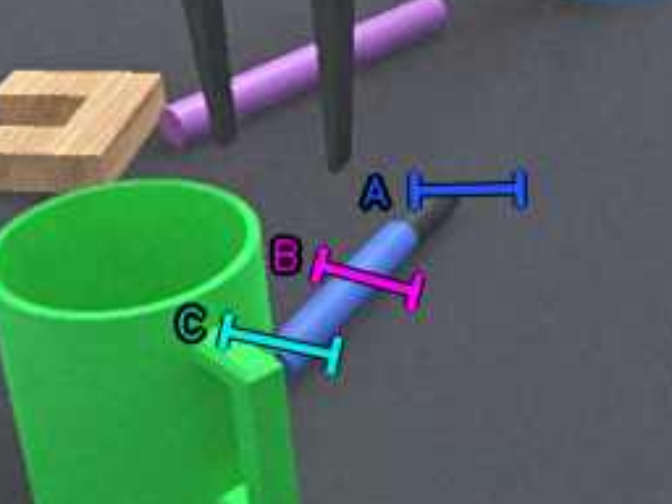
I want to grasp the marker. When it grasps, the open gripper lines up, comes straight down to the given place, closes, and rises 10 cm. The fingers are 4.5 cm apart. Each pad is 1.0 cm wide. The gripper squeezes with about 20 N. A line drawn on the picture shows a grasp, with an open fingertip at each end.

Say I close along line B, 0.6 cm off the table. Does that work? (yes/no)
yes
